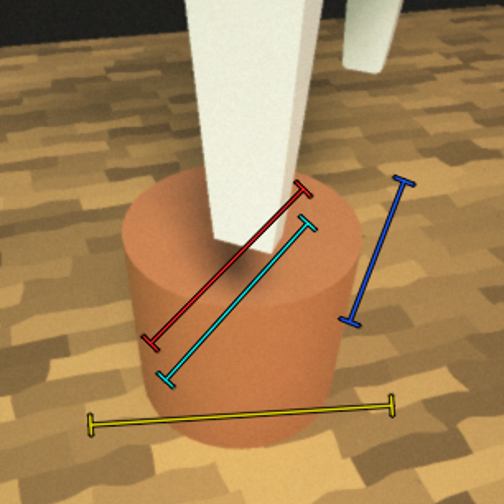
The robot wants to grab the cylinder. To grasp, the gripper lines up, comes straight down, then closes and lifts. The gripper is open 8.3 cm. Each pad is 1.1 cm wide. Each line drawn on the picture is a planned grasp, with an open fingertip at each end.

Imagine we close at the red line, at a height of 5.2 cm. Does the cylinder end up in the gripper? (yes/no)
yes
